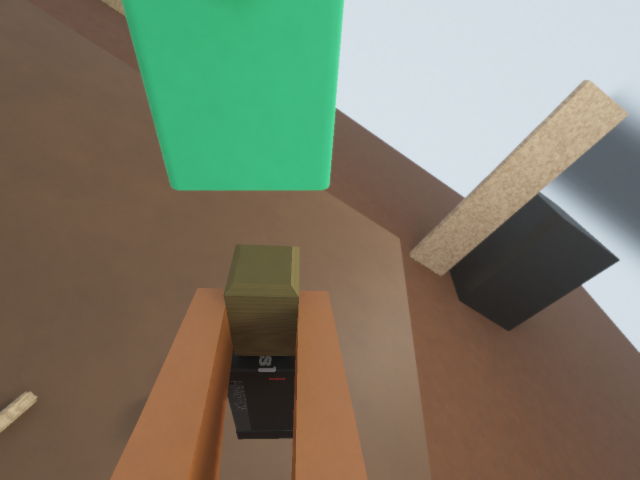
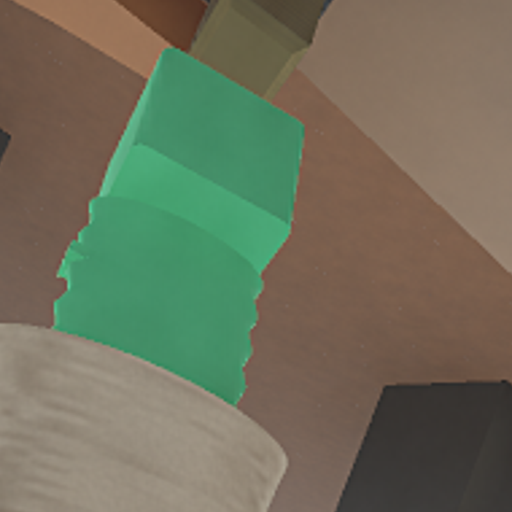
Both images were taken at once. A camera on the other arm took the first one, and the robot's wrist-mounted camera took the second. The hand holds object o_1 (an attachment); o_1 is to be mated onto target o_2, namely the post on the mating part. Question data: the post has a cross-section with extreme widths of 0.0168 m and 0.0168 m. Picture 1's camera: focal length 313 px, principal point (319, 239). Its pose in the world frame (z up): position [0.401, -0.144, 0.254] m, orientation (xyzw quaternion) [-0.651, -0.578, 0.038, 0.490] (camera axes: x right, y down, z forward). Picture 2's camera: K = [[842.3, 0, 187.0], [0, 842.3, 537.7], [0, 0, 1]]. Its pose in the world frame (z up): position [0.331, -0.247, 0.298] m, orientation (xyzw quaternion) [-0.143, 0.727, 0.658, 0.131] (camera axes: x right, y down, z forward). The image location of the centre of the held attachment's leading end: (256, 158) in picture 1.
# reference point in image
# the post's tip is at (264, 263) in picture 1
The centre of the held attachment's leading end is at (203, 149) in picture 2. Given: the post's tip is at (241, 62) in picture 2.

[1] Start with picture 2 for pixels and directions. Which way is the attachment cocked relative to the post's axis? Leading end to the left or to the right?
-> left

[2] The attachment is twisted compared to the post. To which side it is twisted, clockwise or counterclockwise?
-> Counterclockwise

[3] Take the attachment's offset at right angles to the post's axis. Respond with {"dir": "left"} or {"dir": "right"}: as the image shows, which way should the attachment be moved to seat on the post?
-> {"dir": "right"}

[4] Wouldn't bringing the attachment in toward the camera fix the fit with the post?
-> No

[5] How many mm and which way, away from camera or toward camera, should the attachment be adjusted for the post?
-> 1 mm away from the camera.

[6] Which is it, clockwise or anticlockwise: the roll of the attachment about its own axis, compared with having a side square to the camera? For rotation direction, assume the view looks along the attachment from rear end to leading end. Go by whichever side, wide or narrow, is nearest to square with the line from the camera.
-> clockwise
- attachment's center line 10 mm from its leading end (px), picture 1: (252, 99)
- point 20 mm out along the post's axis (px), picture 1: (262, 192)
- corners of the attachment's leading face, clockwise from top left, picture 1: (200, 134), (316, 136), (330, 191), (168, 191)
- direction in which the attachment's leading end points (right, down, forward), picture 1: [-0.05, 0.79, 0.61]
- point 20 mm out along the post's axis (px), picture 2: (217, 127)
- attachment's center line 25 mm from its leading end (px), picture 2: (176, 255)
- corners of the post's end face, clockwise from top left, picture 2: (230, 6), (292, 54), (252, 112), (193, 69)
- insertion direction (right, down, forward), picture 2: [0.23, -0.82, 0.52]
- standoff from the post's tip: 28 mm
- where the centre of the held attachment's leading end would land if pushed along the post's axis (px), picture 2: (239, 55)
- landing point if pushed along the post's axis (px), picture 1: (261, 266)

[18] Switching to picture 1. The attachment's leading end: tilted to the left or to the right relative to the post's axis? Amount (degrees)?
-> 1.2° right
